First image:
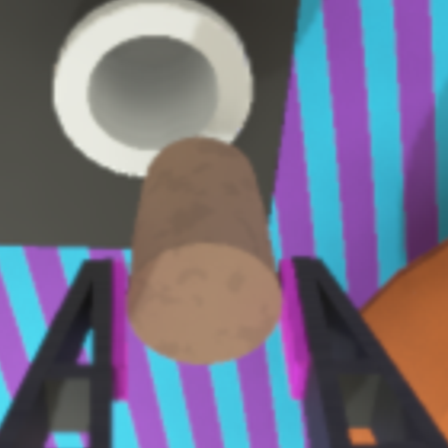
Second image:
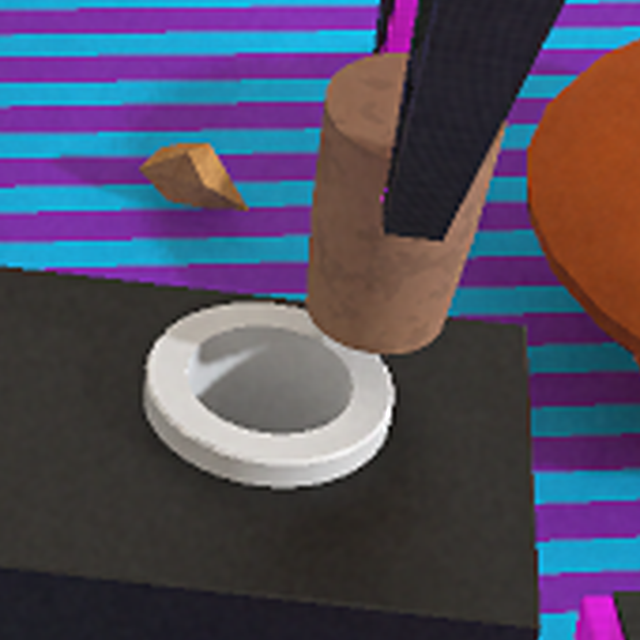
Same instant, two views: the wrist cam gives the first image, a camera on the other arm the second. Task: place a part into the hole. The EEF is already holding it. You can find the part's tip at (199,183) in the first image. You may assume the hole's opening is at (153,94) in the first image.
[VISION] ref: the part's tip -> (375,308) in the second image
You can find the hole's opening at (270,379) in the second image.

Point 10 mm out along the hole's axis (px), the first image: (154,128)
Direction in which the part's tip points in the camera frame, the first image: [0.00, -0.62, 0.78]
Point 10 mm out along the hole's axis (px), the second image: (281,311)
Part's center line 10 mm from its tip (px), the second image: (388,241)
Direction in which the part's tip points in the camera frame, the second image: [-0.08, 0.67, 0.74]
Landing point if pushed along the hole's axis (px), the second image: (366,350)
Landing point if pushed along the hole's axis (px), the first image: (197,161)
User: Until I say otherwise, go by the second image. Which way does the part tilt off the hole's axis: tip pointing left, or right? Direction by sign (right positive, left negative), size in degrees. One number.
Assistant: 0
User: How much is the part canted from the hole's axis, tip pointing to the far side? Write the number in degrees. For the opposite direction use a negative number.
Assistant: +2
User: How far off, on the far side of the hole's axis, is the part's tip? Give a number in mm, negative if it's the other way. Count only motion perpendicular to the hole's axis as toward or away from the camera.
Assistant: +8.4
